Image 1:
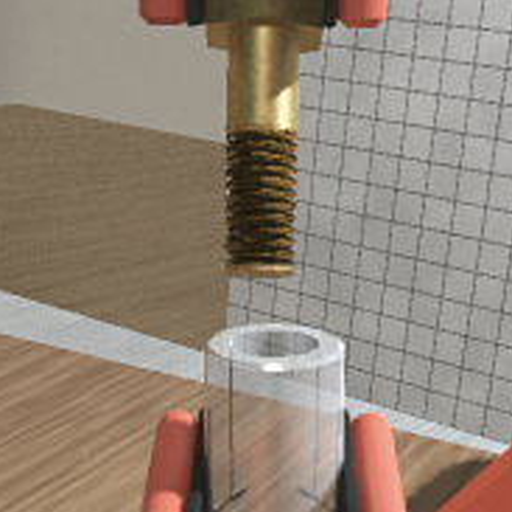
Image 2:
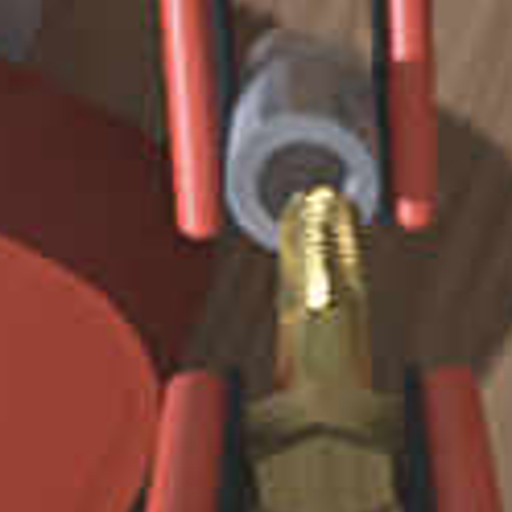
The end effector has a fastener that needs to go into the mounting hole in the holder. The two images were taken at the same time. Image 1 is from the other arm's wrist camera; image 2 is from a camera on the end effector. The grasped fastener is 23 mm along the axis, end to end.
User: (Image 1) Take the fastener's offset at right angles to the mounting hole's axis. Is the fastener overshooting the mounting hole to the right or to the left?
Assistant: left
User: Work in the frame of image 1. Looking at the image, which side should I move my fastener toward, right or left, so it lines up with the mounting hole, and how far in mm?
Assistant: Right, 1.2 mm
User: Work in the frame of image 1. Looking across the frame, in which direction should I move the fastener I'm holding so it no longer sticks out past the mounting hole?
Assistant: To the right.
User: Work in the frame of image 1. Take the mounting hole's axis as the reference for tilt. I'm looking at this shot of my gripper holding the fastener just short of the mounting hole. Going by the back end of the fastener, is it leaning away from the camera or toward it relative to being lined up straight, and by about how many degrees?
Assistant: Away from the camera, 21°
